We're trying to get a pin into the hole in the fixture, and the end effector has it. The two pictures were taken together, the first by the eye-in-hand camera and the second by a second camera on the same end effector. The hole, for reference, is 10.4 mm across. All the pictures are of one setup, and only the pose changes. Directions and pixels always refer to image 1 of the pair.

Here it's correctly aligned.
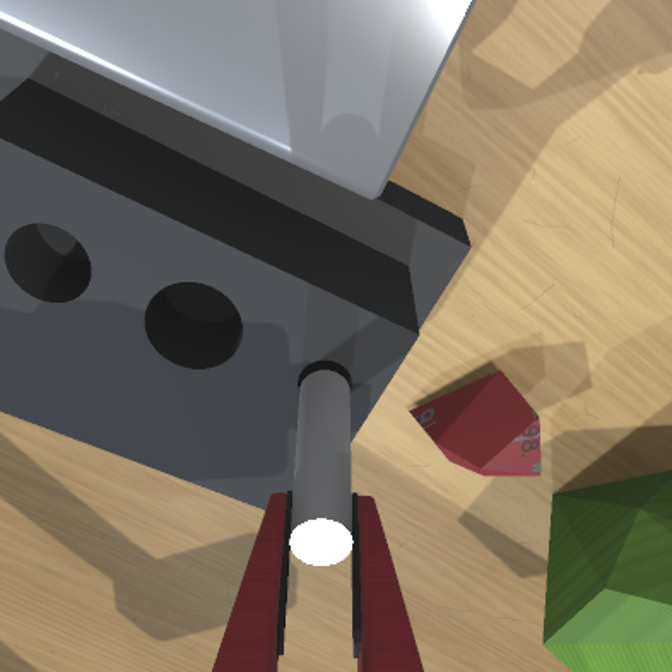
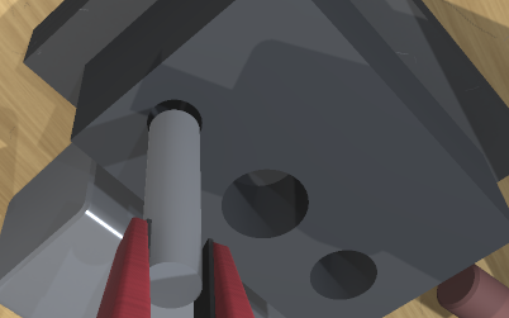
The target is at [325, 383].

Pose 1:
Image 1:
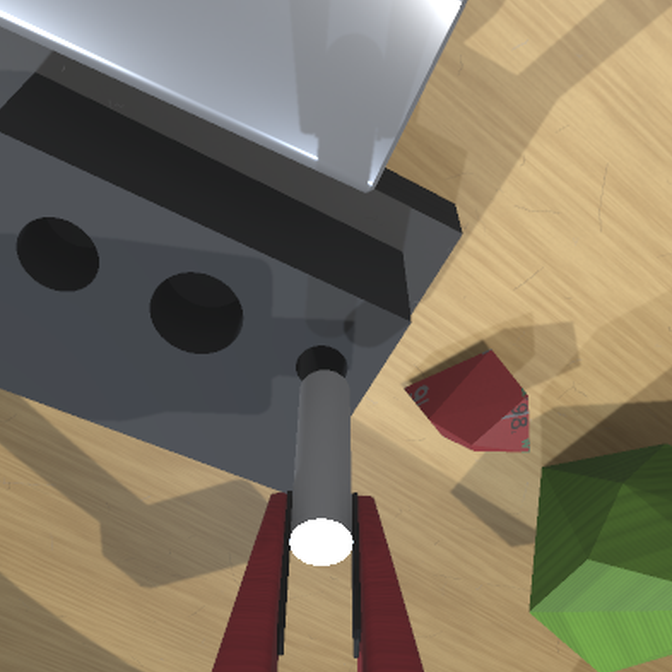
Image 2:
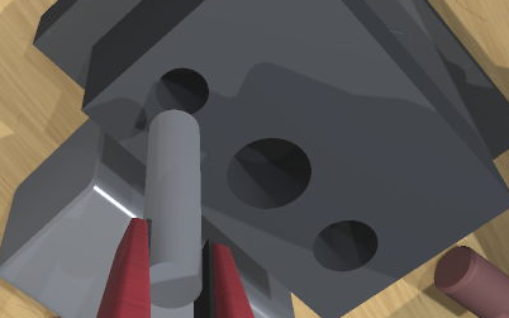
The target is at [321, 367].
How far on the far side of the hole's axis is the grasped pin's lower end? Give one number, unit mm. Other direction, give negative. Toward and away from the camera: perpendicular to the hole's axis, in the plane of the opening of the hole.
-2
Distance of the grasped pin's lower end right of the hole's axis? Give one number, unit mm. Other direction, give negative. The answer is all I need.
+1
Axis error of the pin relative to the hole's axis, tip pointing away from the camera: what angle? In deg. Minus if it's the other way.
+3
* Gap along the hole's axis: 12 mm

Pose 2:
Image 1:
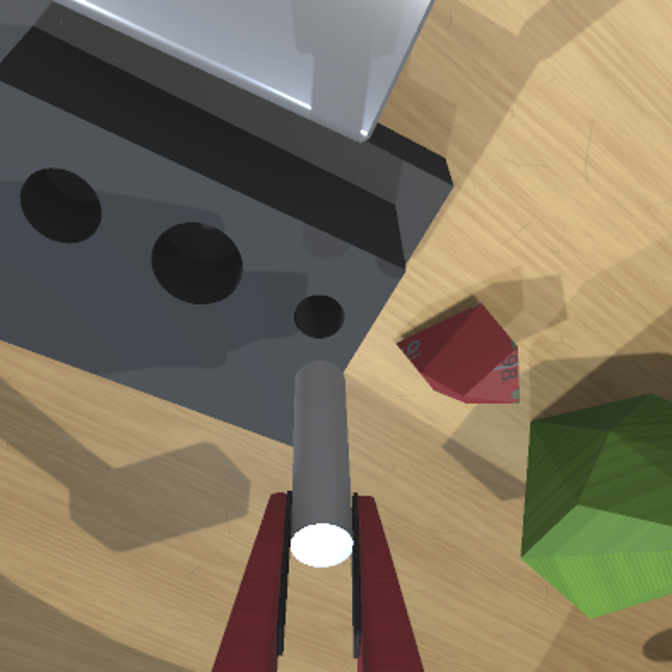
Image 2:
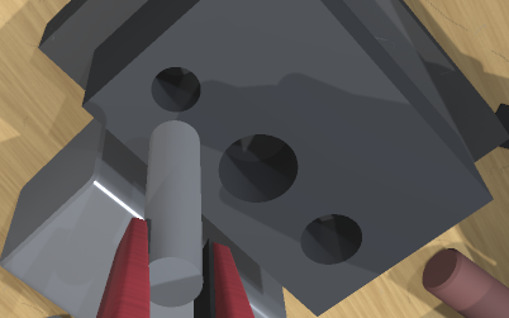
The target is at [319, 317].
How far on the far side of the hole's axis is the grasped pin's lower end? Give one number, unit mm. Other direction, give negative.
0
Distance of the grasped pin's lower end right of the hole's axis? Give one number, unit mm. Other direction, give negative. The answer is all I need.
0
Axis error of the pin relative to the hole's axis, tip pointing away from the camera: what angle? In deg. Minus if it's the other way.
0
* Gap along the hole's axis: 23 mm

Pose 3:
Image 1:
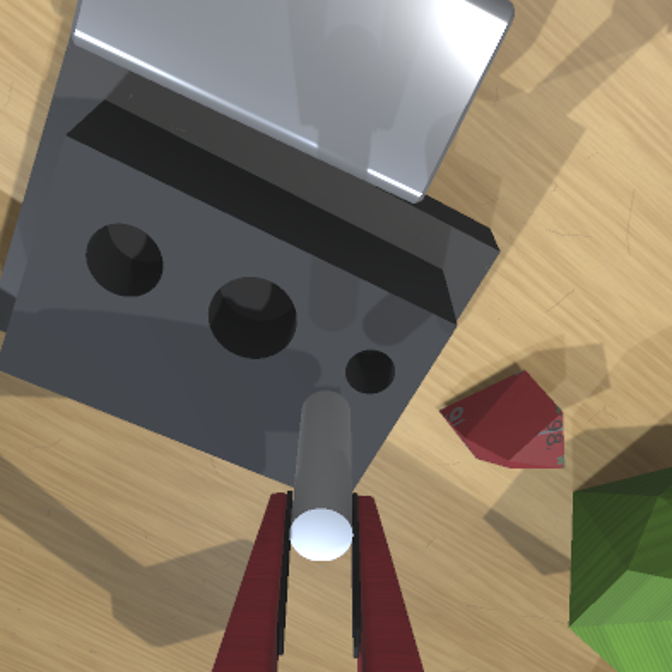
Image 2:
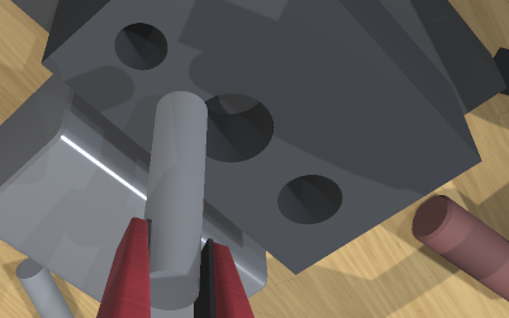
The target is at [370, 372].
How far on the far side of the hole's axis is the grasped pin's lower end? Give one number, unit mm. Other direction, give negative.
-1
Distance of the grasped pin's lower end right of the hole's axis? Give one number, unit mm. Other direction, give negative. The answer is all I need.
-9
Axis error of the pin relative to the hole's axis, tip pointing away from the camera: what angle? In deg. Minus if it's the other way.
+5
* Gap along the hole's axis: 17 mm

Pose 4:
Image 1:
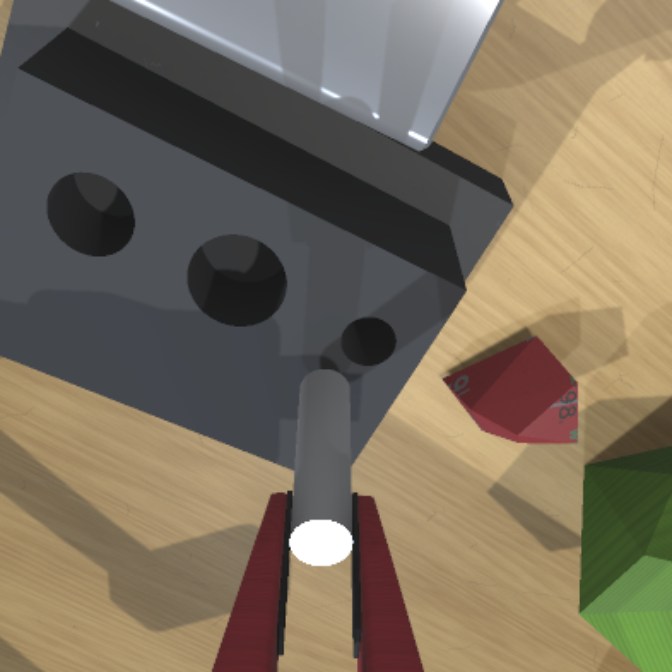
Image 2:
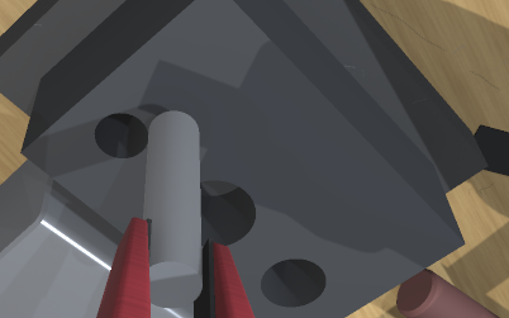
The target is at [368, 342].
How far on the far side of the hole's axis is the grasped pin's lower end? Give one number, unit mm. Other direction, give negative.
+7
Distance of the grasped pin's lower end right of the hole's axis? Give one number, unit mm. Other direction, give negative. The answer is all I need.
-8
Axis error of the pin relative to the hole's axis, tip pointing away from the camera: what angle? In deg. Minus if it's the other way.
0
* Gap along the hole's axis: 5 mm

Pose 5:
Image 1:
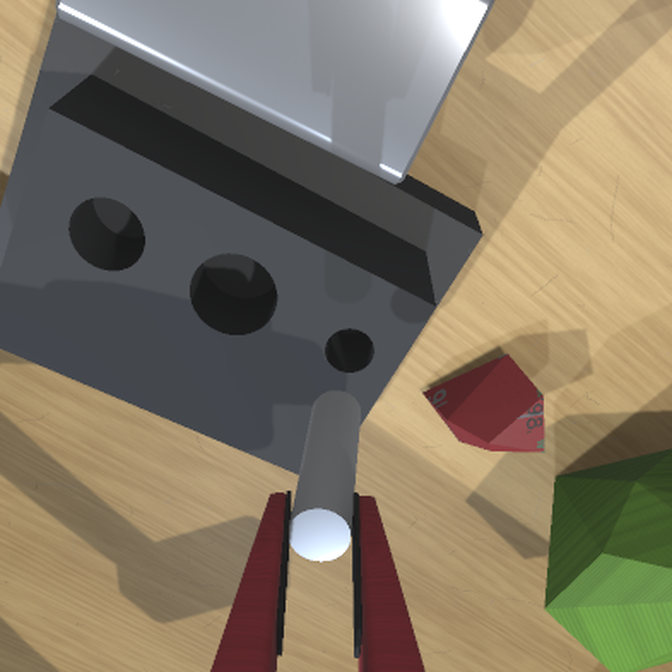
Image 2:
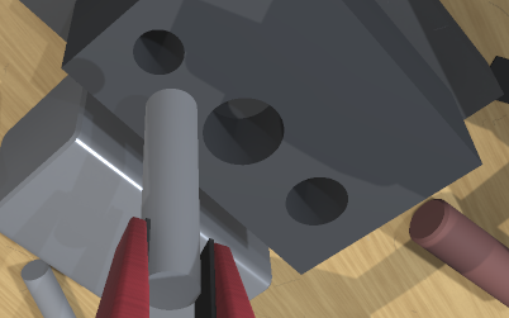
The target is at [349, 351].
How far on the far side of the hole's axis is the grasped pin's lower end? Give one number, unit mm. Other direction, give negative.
+2
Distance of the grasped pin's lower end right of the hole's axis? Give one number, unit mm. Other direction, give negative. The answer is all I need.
-2
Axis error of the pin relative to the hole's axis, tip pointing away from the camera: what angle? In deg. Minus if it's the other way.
+6
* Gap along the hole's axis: 22 mm
